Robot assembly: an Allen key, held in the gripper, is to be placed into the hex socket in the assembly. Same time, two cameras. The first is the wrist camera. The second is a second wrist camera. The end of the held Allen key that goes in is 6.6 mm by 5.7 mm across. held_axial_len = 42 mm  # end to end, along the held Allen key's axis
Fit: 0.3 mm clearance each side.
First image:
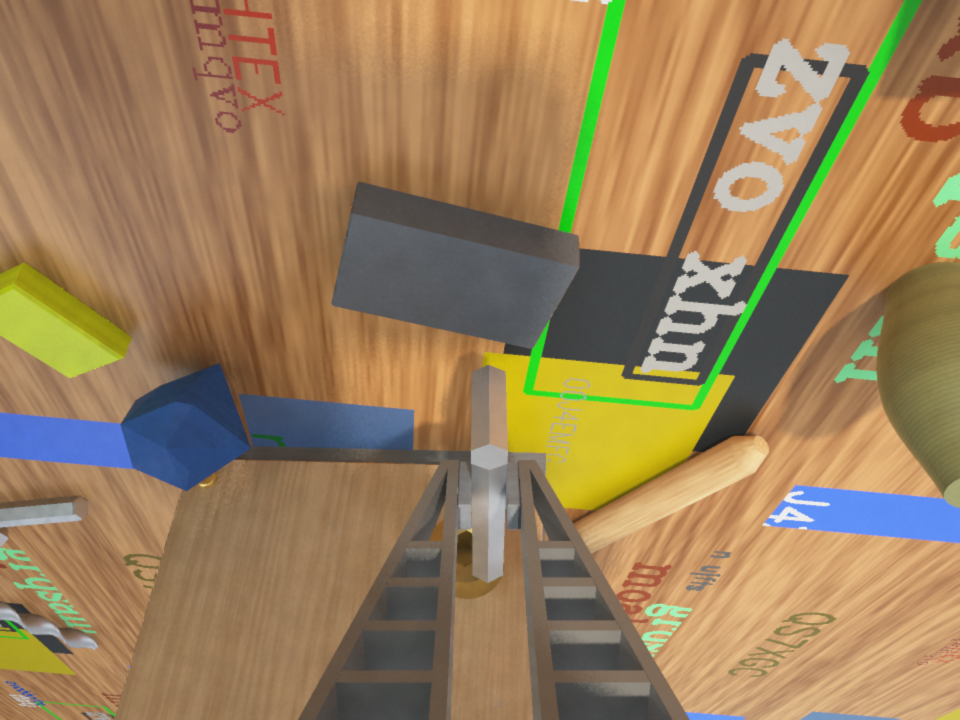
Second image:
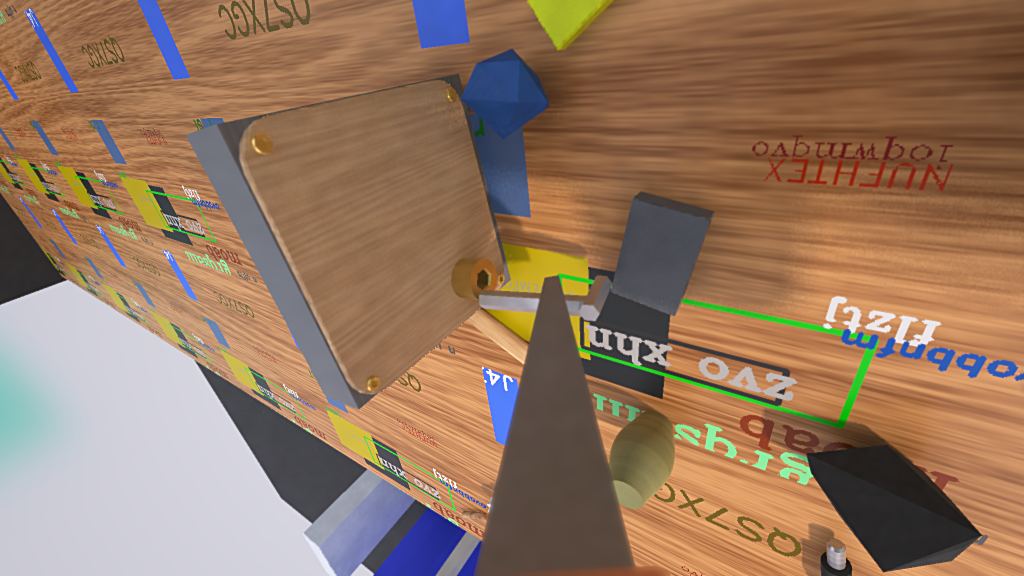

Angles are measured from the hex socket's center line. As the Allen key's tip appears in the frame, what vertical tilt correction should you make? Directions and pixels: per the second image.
Tip tilted up
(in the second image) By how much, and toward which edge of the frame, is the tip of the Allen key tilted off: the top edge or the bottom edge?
2° toward the bottom edge
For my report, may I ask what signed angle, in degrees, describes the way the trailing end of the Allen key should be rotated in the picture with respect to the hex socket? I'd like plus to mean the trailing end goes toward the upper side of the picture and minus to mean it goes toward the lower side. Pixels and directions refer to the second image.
-2°
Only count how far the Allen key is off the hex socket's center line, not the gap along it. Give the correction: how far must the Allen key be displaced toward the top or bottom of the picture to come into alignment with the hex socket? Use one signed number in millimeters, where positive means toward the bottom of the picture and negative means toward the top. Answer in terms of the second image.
-6.8 mm
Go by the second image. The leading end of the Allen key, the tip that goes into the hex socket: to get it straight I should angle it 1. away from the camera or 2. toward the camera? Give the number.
1
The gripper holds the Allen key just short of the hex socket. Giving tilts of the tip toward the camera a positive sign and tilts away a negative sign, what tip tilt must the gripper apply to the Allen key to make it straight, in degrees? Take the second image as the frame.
-9°
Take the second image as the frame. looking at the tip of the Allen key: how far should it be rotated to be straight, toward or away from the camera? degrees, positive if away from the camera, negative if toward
+9°
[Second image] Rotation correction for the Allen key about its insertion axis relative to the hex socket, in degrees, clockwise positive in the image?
+4
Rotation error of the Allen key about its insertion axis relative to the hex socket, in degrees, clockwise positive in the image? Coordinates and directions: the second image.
-4
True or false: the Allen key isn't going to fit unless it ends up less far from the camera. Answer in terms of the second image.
False
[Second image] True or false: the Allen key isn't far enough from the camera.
True
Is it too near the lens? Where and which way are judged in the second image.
Yes
